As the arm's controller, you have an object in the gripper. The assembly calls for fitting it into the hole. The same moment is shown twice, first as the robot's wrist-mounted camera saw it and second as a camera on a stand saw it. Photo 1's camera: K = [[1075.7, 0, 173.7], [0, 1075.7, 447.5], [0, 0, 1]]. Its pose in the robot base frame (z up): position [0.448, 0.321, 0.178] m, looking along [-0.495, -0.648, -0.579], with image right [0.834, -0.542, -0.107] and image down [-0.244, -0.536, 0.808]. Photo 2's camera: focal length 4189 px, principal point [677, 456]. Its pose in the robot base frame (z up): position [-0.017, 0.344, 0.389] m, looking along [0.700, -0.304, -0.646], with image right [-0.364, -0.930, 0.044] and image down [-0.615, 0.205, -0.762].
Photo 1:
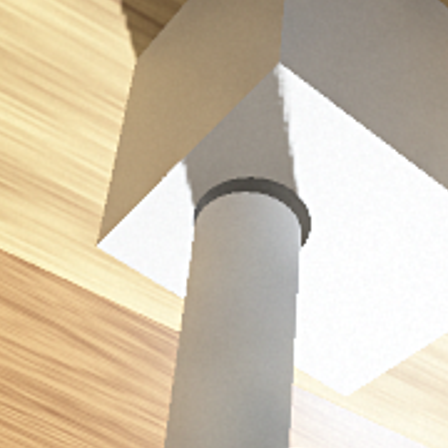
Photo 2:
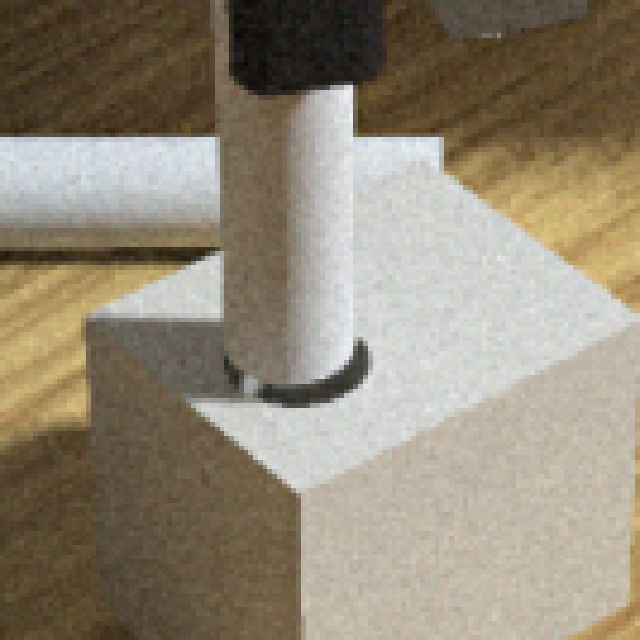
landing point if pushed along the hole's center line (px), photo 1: [248, 219]
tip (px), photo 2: [289, 349]
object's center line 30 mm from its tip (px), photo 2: [285, 160]
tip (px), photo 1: [247, 229]
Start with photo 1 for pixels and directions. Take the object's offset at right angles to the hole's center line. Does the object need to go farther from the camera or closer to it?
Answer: Farther from the camera, by 0.9 mm.
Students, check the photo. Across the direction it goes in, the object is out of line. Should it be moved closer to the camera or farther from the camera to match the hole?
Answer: Farther
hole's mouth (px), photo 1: [251, 224]
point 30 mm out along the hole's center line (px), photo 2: [294, 173]
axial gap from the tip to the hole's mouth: 0.0022 m
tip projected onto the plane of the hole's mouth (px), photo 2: [289, 362]
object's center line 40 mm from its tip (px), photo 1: [227, 435]
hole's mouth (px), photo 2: [297, 361]
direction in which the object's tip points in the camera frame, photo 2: [-0.04, 0.76, 0.65]
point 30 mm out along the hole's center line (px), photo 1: [238, 370]
